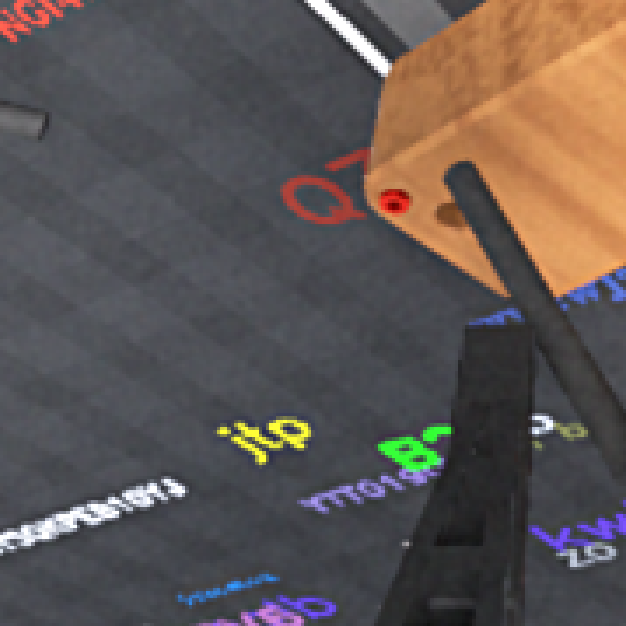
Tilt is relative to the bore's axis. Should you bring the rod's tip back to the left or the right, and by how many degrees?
The right, 29.1°
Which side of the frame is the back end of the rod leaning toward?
Right
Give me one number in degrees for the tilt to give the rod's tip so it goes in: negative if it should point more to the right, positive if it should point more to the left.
-29.1°
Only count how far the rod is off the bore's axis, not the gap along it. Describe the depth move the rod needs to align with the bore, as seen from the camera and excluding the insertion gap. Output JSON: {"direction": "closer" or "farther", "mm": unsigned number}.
{"direction": "farther", "mm": 12}
